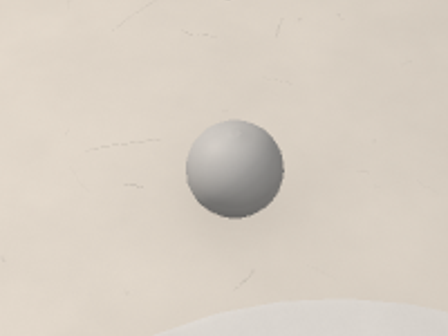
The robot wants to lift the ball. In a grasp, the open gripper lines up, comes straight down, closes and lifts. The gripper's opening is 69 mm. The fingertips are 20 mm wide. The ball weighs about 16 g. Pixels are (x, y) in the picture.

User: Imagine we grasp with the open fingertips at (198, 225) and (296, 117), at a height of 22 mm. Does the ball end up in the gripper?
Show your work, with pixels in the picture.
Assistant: Way in: clear.
The fingers overlap it by 15 mm from their tips.
Width at the pads: 35 mm
Once gripped, the pads press on it about 10° from head-on.
Weight: about 16 g
Center of mass: (234, 169), 7 mm horizontally from the middle of where it's gripped
The pads can hold that.
Answer: Yes.
